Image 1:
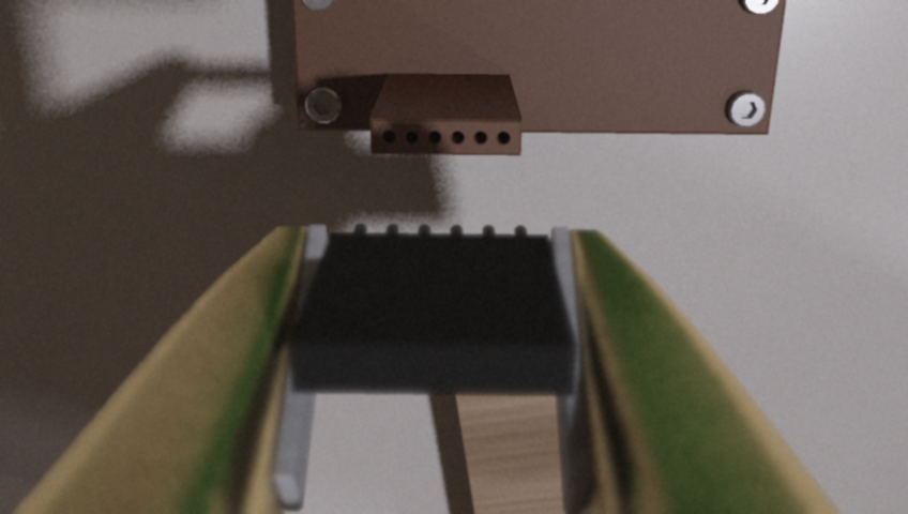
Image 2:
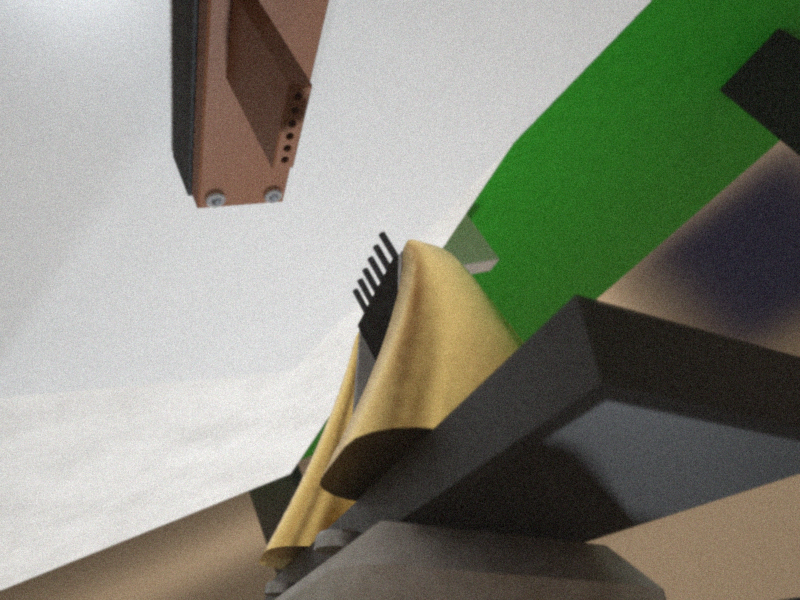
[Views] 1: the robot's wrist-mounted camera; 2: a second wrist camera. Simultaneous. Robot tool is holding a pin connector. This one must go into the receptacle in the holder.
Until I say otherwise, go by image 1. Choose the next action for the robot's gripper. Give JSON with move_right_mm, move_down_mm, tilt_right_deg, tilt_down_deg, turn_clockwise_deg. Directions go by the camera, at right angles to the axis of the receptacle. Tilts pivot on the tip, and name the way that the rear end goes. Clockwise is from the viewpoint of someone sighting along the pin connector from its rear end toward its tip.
{"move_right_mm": 0.0, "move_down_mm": 0.1, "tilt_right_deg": 0, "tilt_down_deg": 0, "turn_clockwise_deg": 0}
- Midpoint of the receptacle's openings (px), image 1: (445, 137)
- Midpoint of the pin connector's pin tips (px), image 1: (440, 230)
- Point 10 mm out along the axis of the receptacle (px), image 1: (444, 154)
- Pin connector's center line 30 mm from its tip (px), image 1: (433, 359)
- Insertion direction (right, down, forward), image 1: [0.01, -0.36, 0.93]
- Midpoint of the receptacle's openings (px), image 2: (291, 130)
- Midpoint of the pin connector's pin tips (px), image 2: (367, 264)
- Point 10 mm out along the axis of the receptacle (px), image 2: (307, 158)
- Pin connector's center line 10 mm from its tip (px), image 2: (390, 303)
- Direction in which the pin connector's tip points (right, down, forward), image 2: [-0.46, -0.79, 0.41]
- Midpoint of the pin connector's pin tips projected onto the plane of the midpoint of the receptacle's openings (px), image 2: (292, 130)
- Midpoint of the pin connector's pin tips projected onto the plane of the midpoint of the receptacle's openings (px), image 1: (445, 136)

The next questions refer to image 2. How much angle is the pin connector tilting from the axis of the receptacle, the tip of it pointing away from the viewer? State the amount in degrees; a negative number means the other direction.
0.0
